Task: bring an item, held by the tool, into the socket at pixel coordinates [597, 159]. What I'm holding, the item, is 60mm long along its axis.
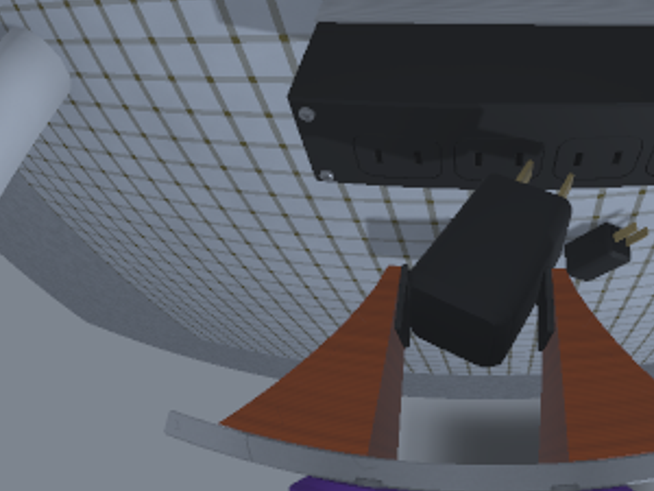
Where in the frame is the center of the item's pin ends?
[550, 174]

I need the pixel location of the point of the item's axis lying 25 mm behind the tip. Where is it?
[516, 230]

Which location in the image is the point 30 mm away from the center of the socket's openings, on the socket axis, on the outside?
[611, 242]

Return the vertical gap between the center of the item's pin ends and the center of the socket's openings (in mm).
8

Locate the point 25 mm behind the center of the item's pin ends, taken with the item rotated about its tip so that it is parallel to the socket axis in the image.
[556, 248]

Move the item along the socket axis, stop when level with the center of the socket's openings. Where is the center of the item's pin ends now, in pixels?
[548, 154]

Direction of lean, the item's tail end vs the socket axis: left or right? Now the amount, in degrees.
22 degrees left

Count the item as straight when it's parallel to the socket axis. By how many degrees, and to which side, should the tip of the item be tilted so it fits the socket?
22° to the left

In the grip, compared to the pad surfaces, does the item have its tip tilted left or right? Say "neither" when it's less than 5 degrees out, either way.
right

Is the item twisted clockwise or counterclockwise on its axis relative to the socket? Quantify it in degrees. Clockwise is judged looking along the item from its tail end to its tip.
0 degrees

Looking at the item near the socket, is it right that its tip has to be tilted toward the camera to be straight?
Yes

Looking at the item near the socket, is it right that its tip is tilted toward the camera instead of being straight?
No

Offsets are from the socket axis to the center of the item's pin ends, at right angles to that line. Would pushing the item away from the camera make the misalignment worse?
No

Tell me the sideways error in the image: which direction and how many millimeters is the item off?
Left, 15 mm

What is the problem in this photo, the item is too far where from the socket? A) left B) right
A

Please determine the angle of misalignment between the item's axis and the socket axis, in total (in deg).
29
